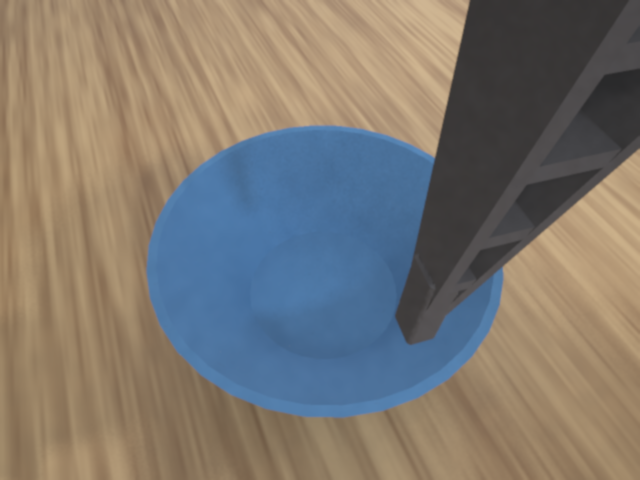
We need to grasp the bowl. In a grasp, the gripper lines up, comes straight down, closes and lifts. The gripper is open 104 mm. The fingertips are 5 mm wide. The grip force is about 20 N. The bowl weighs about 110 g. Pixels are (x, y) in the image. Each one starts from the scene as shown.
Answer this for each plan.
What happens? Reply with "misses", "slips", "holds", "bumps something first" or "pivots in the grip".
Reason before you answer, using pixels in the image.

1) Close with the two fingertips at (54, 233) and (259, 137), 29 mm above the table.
Way in: clear.
Between the pads: nothing. They close 11 mm to the side of it.
Answer: misses

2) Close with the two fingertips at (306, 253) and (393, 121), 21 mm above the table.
Way in: clear.
The fingers overlap it by 23 mm from their tips.
Width at the pads: 21 mm
Once gripped, the pads press on it about 20° from head-on.
Weight: about 110 g
Center of mass: (324, 271), 57 mm horizontally from the middle of where it's gripped
That's more twist than the pads can resist.
Answer: pivots in the grip
